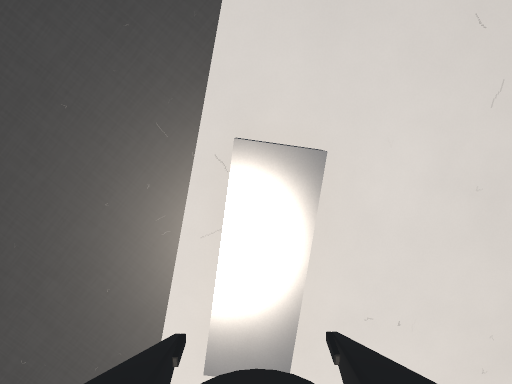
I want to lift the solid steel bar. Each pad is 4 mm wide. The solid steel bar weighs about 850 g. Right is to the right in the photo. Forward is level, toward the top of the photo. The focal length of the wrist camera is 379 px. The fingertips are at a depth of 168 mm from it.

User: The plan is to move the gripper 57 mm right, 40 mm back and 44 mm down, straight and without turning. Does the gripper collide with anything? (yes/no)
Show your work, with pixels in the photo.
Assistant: Path of the gripper's tip: (256, 336) to (354, 360)
Height above the table: 45 mm to 1 mm
After 48 mm, a finger hits the solid steel bar at (256, 350).
Answer: yes

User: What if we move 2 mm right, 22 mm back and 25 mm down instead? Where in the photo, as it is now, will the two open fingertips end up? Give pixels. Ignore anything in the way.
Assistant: (200, 349) and (320, 348)

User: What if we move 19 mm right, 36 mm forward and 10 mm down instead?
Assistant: (229, 251) and (365, 250)
